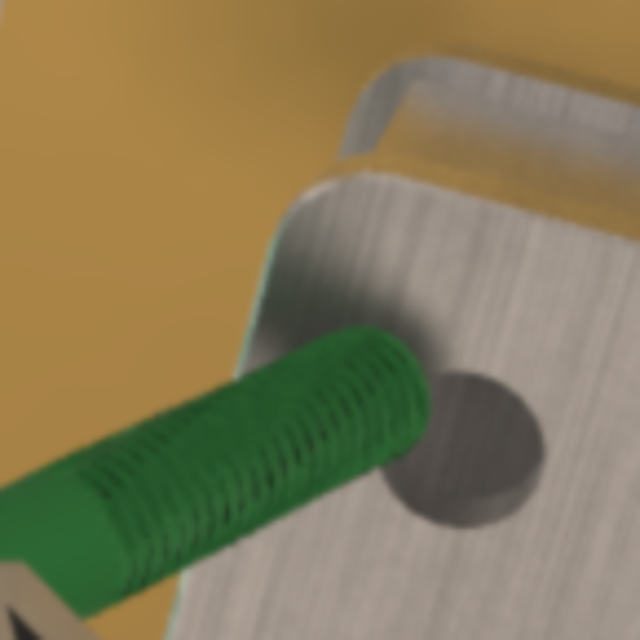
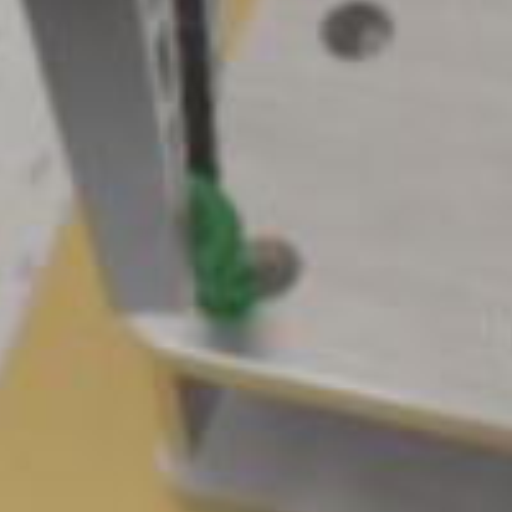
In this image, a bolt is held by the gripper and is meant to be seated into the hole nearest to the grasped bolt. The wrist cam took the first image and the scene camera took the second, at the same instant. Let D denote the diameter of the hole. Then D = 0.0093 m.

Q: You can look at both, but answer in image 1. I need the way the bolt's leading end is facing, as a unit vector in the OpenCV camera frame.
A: [0.71, -0.27, 0.66]
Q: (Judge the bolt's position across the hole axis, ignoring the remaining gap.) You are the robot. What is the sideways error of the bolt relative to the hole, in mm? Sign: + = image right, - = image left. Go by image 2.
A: -5 mm
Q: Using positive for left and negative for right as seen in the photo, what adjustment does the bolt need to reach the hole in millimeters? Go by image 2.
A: -5 mm
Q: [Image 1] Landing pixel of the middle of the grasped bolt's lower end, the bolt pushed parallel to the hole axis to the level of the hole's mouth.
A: [378, 381]
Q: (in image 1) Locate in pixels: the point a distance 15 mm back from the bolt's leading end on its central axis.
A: [212, 470]
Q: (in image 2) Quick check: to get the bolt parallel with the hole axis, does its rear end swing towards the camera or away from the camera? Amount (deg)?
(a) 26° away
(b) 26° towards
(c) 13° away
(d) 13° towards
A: a
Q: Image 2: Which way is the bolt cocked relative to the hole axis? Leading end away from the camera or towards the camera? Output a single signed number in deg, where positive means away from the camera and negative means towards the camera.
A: 26
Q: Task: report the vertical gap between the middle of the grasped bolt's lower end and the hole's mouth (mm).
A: 2
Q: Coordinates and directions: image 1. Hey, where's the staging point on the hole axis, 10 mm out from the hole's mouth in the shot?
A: [440, 509]
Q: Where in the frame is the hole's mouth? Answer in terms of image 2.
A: [262, 268]
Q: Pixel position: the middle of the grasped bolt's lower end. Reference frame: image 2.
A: [226, 292]
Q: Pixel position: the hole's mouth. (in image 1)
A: [460, 450]
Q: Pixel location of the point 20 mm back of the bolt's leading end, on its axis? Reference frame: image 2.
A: [210, 270]
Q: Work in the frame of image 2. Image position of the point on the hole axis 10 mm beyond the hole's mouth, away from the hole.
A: [254, 221]
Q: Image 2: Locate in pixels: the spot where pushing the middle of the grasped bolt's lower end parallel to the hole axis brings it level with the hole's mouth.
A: [227, 301]
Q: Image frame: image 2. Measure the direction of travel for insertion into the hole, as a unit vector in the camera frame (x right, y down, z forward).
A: [0.05, 0.64, 0.77]
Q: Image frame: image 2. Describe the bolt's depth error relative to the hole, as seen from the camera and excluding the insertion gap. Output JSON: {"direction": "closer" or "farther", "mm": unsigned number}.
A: {"direction": "closer", "mm": 4}
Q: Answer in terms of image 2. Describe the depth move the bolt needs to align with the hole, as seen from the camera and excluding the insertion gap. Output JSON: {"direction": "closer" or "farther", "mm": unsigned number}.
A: {"direction": "farther", "mm": 4}
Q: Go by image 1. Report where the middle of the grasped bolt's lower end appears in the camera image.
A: [373, 391]
